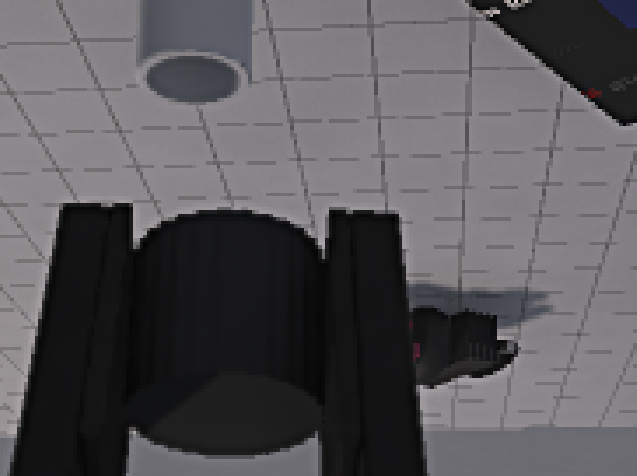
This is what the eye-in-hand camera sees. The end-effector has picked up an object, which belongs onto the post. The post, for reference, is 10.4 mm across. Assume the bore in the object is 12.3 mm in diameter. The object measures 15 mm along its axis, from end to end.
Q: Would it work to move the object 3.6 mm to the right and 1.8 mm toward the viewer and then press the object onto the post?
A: No. That move goes the wrong way. Tilt the object's tail end 10° away from the viewer, pivoting on its leading end. Move the object 3.6 mm to the left and 1.8 mm toward the viewer. Then guide it straight on.
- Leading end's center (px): [229, 261]
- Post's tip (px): [193, 80]
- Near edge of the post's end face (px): [193, 50]
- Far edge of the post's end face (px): [193, 107]
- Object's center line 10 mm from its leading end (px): [226, 363]
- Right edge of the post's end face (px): [251, 81]
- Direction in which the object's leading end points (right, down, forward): [0.02, -0.91, 0.42]
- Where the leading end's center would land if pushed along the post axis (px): [233, 91]
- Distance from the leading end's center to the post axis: 4.0 mm
